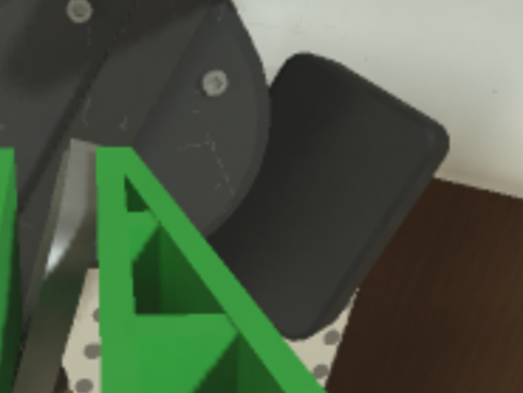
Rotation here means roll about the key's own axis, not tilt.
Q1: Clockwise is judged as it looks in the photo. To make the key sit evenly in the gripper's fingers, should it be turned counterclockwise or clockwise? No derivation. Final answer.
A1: counterclockwise
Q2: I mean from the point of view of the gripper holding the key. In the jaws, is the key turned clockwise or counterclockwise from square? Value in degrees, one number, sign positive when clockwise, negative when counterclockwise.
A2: 16
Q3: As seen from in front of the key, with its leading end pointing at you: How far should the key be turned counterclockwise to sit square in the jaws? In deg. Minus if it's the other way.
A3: -16
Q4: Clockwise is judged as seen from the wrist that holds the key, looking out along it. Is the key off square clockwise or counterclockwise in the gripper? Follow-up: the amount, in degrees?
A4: clockwise, 16 degrees
